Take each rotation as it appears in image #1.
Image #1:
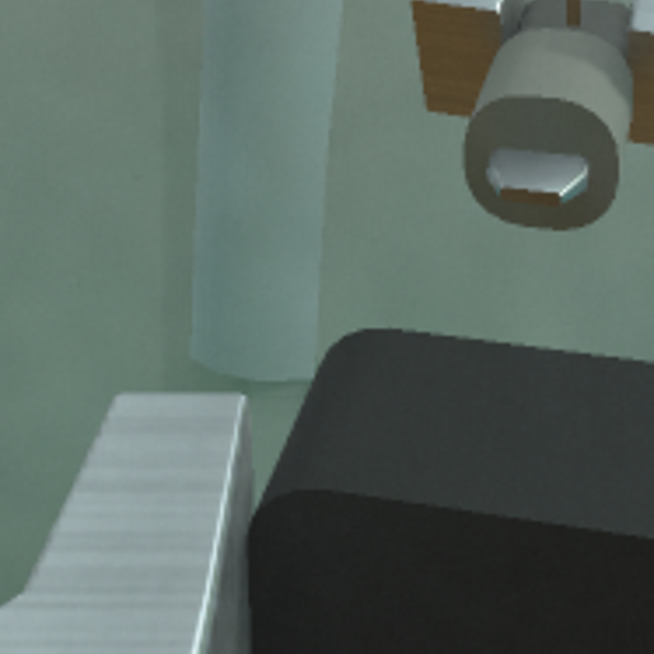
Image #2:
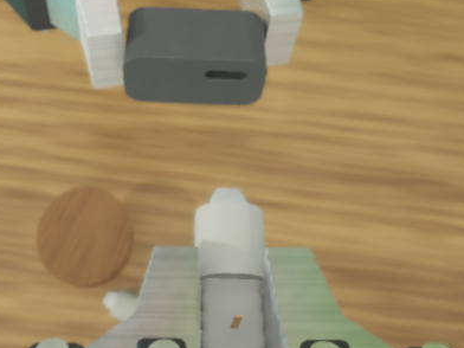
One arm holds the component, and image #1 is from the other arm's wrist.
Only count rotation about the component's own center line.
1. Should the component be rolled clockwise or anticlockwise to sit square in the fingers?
clockwise

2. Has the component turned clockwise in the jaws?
no

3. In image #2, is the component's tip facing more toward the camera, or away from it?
away
